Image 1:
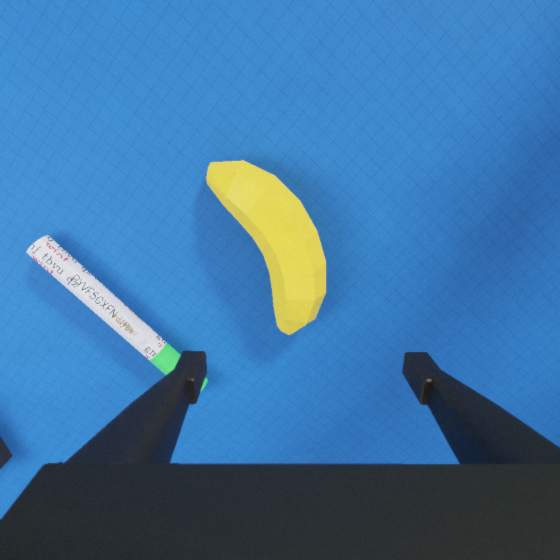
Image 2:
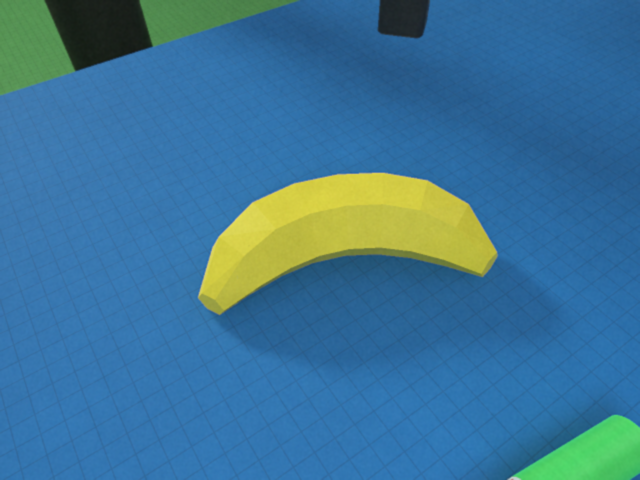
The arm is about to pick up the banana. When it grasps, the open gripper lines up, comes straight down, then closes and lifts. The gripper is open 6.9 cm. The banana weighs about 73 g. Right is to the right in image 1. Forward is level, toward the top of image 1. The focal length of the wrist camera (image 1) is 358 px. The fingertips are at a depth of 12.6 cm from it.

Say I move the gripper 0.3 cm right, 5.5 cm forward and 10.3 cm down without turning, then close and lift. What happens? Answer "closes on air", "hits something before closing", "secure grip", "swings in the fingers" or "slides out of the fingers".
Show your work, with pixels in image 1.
Open fingertips: (240, 183) and (359, 184)
Their height above the table: 1.3 cm
Way in: a finger hits the banana at (236, 191).
Answer: hits something before closing

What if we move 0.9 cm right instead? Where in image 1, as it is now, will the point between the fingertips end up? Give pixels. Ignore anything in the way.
(331, 361)

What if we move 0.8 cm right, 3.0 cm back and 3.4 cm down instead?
(315, 380)
